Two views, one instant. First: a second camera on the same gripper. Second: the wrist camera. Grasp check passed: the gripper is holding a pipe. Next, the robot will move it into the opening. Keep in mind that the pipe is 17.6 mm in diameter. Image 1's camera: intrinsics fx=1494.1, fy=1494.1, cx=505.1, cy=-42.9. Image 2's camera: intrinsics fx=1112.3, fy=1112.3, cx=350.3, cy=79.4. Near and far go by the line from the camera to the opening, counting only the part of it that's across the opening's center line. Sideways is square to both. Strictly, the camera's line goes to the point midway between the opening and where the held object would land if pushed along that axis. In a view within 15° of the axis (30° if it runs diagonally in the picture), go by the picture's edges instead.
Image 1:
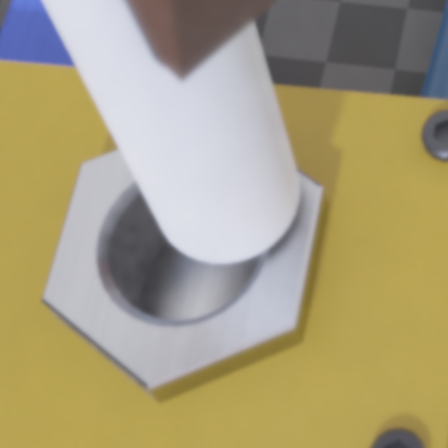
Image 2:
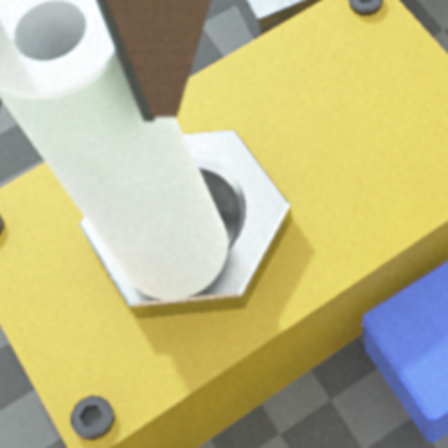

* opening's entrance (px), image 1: [183, 241]
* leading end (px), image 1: [228, 194]
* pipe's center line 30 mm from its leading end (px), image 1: [184, 84]
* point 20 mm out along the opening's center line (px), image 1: [142, 175]
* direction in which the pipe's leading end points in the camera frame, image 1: [0.00, 0.52, 0.85]
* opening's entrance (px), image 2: [184, 213]
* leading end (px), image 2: [175, 248]
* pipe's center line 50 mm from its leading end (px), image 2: [90, 100]
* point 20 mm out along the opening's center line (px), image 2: [162, 157]
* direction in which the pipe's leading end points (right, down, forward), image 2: [0.08, 0.51, 0.86]
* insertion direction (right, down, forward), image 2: [0.04, 0.53, 0.85]
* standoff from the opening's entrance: 2.1 mm
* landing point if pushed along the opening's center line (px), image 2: [177, 253]
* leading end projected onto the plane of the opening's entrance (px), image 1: [231, 201]
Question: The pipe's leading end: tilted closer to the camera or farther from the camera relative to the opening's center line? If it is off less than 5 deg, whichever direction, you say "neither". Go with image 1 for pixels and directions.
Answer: neither
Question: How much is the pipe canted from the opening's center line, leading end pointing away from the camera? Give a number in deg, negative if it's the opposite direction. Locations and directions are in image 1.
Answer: +2
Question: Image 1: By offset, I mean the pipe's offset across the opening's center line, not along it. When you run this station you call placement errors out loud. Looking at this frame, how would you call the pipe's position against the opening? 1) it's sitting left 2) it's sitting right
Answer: 2
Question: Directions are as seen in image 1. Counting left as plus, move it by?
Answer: 7.4 mm
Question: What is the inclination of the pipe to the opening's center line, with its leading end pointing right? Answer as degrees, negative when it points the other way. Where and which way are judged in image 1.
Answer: -2
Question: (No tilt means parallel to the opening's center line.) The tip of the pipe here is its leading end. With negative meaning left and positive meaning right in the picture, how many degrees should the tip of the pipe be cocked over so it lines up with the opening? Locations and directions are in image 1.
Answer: 2°
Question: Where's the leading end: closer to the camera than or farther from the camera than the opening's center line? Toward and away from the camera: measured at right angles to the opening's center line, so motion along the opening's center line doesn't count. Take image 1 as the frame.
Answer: farther
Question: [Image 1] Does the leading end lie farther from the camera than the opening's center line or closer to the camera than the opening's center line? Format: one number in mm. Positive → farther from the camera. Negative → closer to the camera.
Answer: +1.4
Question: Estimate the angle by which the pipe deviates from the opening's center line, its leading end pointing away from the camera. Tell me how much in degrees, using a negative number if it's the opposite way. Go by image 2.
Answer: +1
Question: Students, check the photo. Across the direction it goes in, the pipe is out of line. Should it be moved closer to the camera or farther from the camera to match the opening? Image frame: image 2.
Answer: Farther
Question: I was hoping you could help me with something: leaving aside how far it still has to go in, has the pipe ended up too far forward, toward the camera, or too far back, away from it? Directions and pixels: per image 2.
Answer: forward
